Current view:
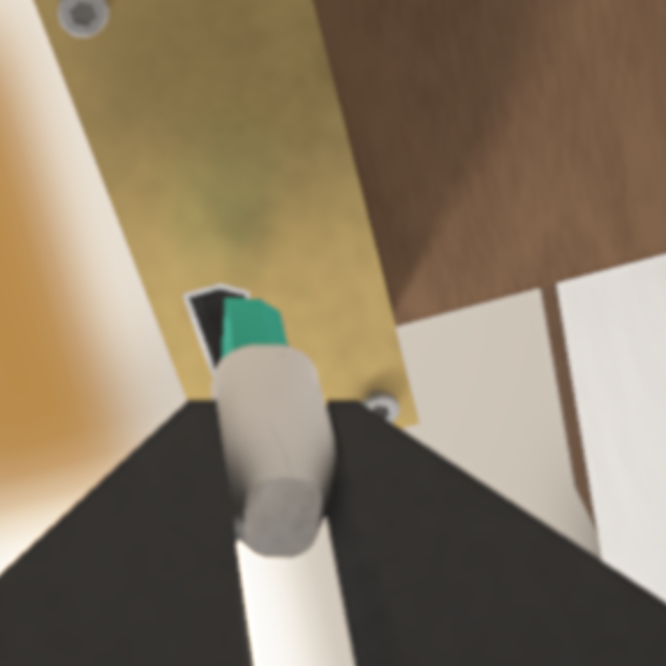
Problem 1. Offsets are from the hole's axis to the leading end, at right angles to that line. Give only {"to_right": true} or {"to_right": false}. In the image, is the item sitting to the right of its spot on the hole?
{"to_right": true}

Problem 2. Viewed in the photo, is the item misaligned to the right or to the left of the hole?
Right

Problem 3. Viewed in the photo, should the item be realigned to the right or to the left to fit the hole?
Left

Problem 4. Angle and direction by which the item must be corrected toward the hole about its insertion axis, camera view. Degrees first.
19° counterclockwise

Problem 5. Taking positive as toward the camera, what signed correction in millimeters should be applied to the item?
-7.3 mm
